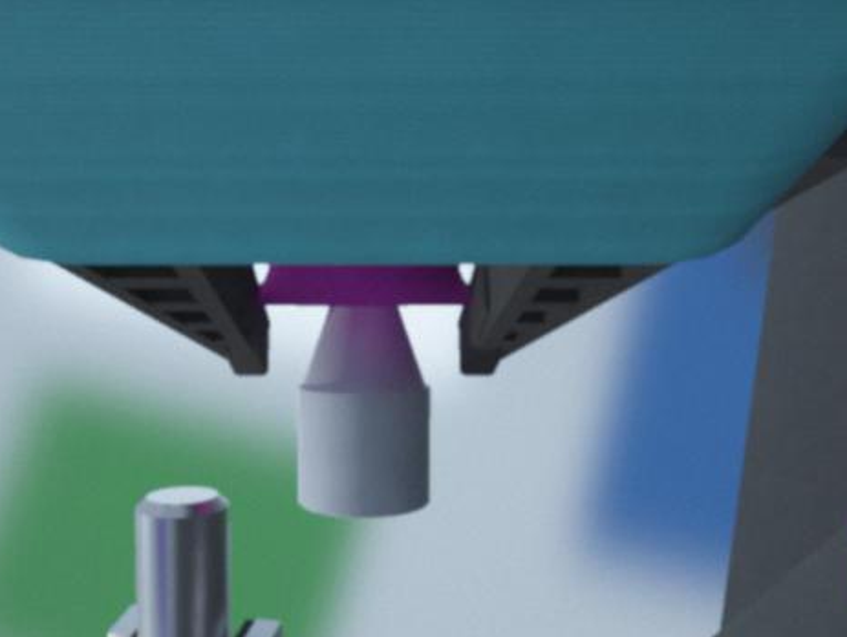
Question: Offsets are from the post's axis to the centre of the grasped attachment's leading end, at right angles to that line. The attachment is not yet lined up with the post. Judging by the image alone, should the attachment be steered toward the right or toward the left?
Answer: Toward the left
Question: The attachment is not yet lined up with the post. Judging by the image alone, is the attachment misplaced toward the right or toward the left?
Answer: Toward the right
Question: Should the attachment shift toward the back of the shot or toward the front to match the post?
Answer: Toward the back
